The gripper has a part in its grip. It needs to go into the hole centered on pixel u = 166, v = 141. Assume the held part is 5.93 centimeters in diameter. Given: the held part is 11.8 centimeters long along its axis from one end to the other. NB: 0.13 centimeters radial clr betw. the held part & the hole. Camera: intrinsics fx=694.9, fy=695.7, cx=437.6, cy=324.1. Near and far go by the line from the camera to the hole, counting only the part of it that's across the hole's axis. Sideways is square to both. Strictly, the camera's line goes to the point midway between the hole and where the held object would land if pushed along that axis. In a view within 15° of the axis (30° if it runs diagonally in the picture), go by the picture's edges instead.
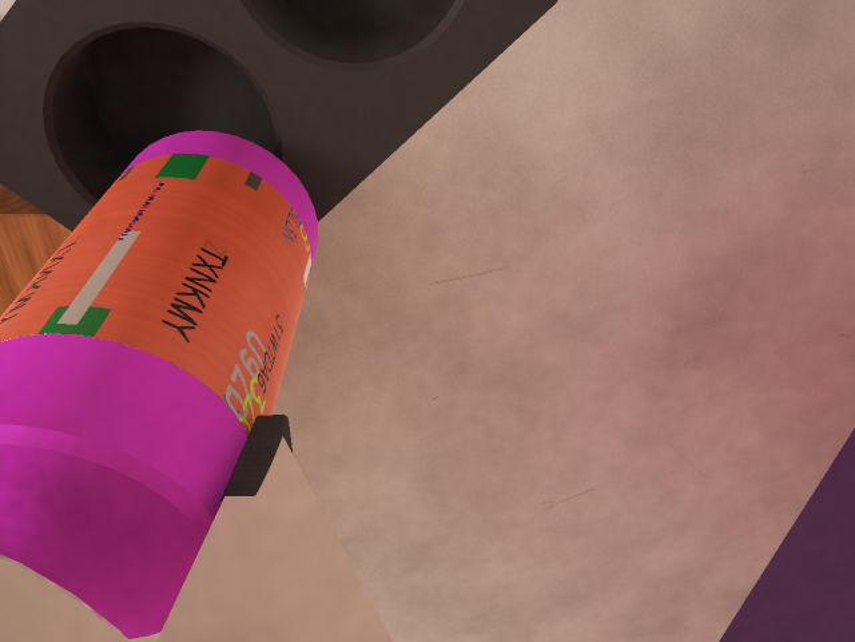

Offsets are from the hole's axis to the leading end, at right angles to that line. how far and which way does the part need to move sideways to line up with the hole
22 mm left

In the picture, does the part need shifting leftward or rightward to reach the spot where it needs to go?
It needs shifting leftward.

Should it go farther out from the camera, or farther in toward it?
Farther in toward the camera, 15 mm.

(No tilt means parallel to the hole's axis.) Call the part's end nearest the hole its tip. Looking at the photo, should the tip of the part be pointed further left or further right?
It should be pointed further left.
